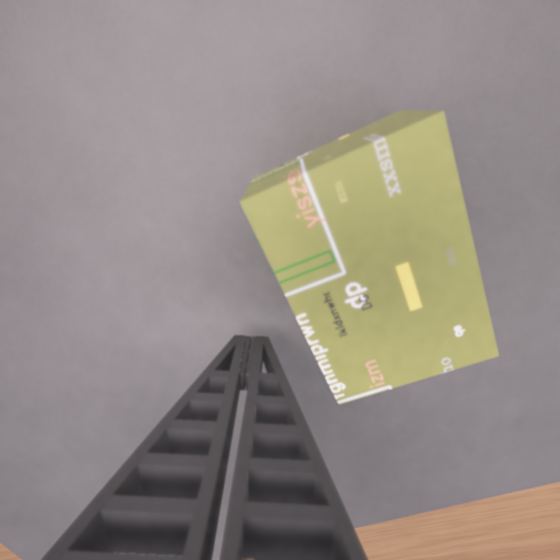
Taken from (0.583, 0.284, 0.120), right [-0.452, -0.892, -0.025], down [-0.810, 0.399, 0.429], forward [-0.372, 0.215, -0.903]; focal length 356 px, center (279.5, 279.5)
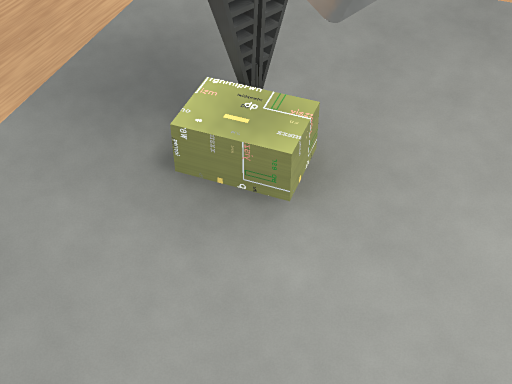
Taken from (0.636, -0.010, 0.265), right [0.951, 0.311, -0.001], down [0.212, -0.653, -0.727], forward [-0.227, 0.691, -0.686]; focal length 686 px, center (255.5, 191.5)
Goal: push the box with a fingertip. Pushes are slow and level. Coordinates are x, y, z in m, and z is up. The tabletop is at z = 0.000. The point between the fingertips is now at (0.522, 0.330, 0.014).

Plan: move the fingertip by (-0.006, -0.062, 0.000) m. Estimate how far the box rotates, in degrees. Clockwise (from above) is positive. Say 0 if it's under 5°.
-54

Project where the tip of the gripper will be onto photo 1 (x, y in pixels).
(426, 289)

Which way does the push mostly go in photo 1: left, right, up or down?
right

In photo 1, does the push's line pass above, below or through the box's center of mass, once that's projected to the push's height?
Below it
